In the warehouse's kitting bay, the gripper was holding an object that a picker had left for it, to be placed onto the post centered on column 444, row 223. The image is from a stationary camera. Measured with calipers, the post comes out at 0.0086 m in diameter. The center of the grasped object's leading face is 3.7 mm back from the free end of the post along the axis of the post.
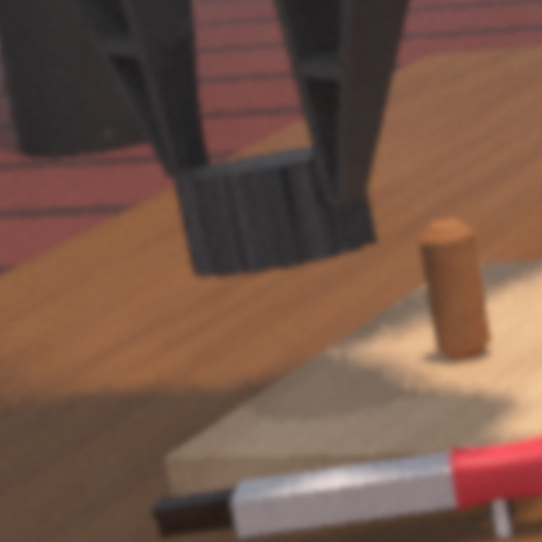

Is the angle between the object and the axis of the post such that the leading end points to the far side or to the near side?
near side
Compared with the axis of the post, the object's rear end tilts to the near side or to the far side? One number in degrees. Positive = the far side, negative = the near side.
6
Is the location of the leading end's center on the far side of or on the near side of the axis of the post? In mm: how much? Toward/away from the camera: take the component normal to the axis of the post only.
Hard to tell from this view: somewhere between 31 mm to the near side and 20 mm to the near side. I'd look again from closer, or from another side.
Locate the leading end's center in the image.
(286, 257)
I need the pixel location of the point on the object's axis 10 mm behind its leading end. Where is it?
(272, 188)
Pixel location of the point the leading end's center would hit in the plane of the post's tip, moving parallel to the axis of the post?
(291, 282)
